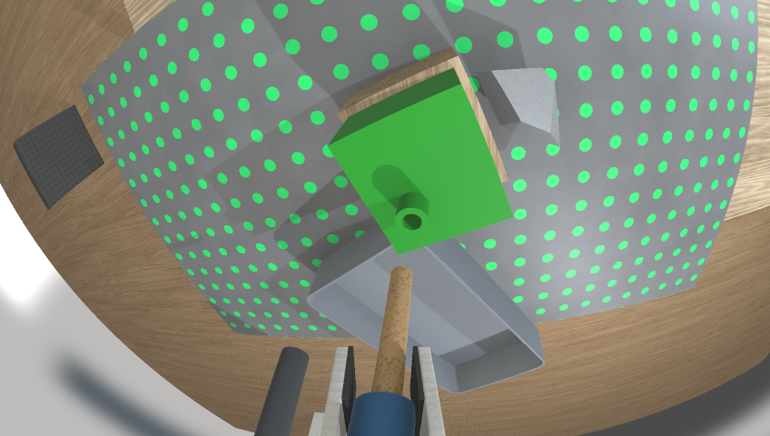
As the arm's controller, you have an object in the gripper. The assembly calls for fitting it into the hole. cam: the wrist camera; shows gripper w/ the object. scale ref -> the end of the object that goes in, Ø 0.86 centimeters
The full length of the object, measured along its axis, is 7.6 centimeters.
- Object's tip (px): [401, 274]
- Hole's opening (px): [411, 222]
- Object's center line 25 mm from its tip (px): [396, 318]
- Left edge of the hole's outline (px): [401, 221]
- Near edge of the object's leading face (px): [402, 266]
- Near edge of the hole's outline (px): [412, 213]
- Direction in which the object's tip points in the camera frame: [0.12, -0.45, 0.88]
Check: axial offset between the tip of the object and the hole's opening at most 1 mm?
No
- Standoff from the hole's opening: 27.6 mm
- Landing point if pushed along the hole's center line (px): [406, 232]
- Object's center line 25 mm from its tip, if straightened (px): [395, 325]
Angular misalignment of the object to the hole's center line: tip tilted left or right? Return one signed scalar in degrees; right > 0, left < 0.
-0.4
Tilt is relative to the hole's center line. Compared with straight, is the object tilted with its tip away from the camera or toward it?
It's tilted with its tip away from the camera.
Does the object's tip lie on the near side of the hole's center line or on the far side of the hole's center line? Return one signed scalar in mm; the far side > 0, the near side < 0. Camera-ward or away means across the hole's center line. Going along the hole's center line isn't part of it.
6.2
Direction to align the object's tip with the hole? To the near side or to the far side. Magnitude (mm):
6.2 mm to the near side
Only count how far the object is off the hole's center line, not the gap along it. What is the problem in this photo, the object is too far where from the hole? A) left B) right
A
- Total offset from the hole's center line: 6.5 mm
